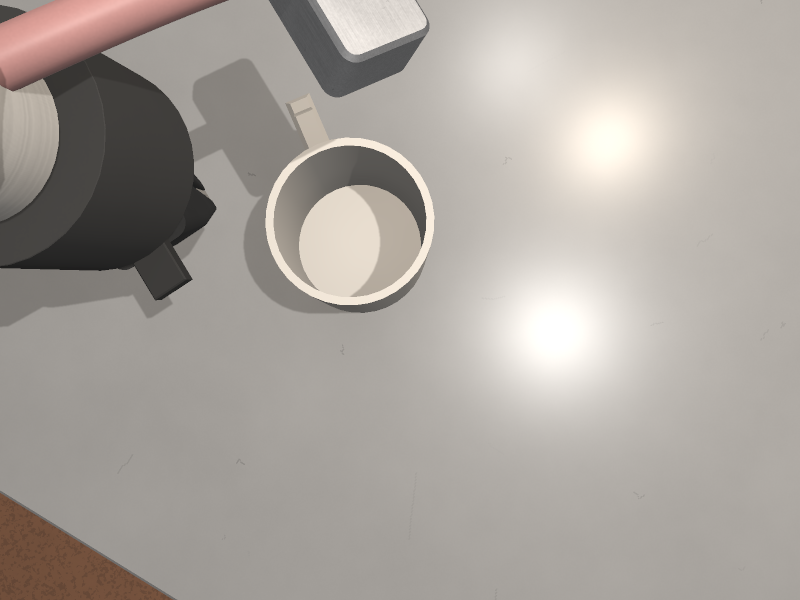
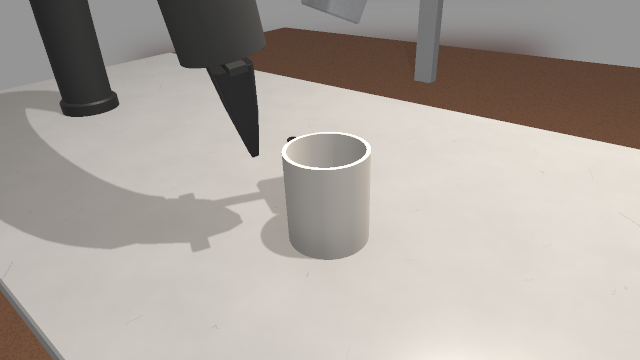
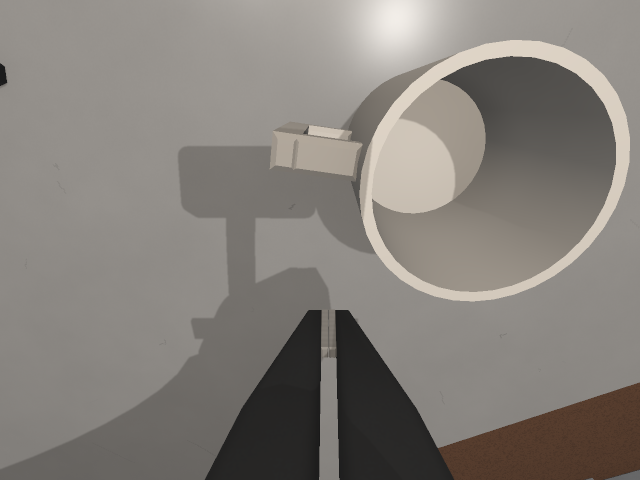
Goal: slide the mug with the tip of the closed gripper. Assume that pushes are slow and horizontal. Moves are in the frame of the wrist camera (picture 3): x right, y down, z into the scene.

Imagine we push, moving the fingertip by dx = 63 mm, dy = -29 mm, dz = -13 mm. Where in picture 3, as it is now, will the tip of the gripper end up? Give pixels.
(514, 238)

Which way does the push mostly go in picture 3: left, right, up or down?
right

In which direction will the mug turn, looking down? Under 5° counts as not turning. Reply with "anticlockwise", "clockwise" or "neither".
anticlockwise
